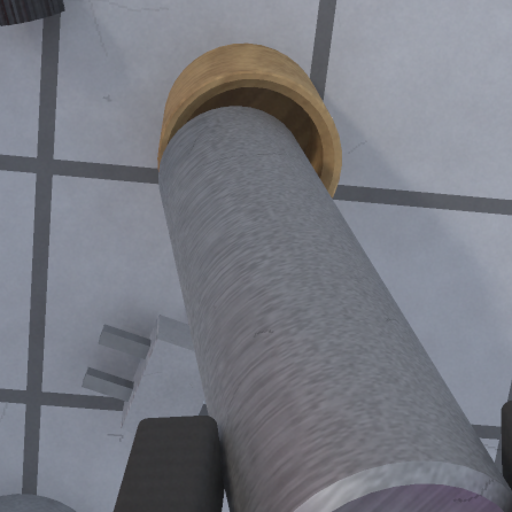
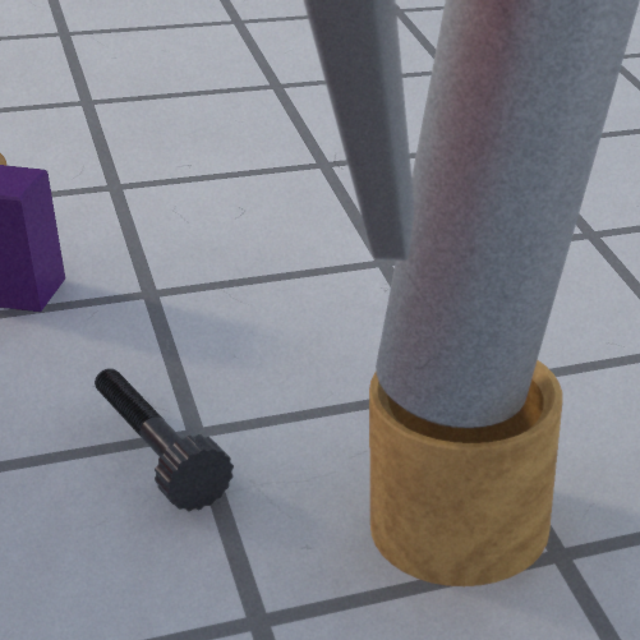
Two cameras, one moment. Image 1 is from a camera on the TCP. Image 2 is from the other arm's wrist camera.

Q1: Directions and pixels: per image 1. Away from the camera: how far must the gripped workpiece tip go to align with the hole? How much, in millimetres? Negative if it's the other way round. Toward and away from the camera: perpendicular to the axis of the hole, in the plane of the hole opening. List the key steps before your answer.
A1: Image 1: tip at [230, 173], hole at [250, 162]
Image 2: tip at [450, 383], hole at [466, 389]
Let g be the gap along the axis, d the offset away from image 1's camera, and s the offset to the right in image 1
s ≈ -4.0 mm
In image 1 it looks 1.3 mm out along the axis: 0.28 g + 0.96 d + 0.04 s = 1.3
In image 2 it looks 1.0 mm out along the axis: 0.82 g - 0.47 d + 0.33 s = 1.0
Solving: g = 3.2 mm, d = 0.6 mm
Final answer: -0.6
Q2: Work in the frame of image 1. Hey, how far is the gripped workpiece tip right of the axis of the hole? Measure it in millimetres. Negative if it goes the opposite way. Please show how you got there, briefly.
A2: Tip at [230, 173], hole at [250, 162]
Gap along the axis ≈ 3.1 mm
Pushed straight in, it lands at [230, 168]
Its miss has a component of 20.6 px left
Scale that way ≈ 5.14 px/mm
Offset = 20.6 / 5.14 = 4.0 mm
Final answer: -4.0
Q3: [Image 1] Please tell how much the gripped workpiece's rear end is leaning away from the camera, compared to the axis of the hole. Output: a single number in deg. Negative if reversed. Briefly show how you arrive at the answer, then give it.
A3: If it were straight, the gripped workpiece would be seen about 17° from end-on
It's seen about 24° from end-on
Its rear end leans 24 - 17 = 7° away from the camera, so its tip points towards the camera
Final answer: +7
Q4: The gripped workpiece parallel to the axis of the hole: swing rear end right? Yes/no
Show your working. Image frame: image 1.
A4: Tip at [230, 173]
50 mm back along its center line: [283, 304]
If it were straight, that would be at [241, 274]
The difference has a component of 38.0 px right
At about 6.97 px/mm, that's 38.0 / 6.97 = 5.5 mm
Its rear end leans asin(5.5 / 50) = 6° that way, so its tip points left
Final answer: no
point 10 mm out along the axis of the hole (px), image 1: [252, 177]
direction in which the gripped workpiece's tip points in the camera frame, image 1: [-0.15, -0.39, 0.91]
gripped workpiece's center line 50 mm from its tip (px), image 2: [509, 137]
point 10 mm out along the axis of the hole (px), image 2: [468, 344]
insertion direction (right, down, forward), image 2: [-0.07, 0.79, 0.61]
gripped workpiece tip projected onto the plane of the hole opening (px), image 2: [450, 397]
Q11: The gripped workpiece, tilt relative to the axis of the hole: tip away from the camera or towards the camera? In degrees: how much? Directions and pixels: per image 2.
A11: away, 2°
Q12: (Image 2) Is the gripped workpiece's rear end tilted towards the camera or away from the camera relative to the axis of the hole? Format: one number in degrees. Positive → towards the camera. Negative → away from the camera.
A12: +2
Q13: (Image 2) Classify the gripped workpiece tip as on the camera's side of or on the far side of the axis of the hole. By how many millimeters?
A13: camera's side, 2.8 mm
